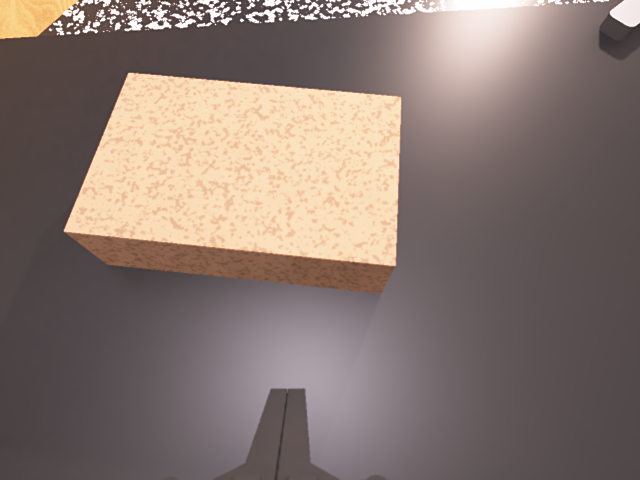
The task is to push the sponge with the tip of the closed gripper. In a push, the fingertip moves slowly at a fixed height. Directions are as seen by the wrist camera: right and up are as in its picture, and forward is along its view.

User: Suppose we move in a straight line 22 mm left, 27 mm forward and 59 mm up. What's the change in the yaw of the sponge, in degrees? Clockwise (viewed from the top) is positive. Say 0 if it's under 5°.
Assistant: 6

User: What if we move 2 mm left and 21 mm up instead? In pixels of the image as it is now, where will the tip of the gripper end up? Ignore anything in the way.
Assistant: (282, 337)

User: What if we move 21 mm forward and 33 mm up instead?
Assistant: (292, 289)
